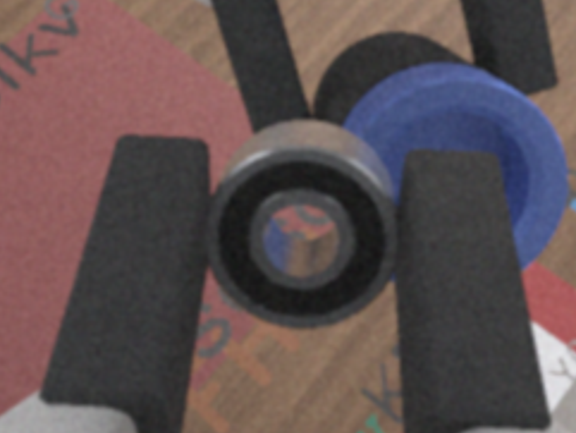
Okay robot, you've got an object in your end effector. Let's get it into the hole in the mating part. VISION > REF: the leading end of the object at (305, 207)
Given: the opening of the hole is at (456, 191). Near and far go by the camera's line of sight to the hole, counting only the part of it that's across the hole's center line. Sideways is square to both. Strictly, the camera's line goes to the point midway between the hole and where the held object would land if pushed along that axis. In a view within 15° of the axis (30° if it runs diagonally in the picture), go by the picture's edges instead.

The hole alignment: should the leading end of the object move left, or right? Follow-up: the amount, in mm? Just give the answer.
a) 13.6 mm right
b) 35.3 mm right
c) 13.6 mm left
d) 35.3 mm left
a
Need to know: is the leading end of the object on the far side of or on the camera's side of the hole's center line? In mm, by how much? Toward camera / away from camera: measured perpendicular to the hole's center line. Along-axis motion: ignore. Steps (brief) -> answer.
Leading end at (305, 207), hole at (456, 191)
Gap along the axis ≈ 11.5 mm
Pushed straight in, it lands at (296, 170)
Its miss has a component of 94.0 px towards the camera
Scale that way ≈ 9.19 px/mm
Offset = 94.0 / 9.19 = 10.2 mm
Answer: 10.2 mm to the camera's side
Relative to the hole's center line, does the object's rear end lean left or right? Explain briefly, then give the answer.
Leading end at (305, 207)
10 mm back along its center line: (299, 253)
If it were straight, that would be at (315, 249)
The difference has a component of 15.4 px left
At about 12.8 px/mm, that's 15.4 / 12.8 = 1.2 mm
Its rear end leans asin(1.2 / 10) = 7° that way, so its leading end points right
Answer: Left
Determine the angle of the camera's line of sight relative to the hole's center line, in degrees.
23
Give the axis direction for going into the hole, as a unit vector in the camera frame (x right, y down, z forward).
[-0.07, -0.20, 0.98]
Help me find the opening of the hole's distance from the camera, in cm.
9.2 cm
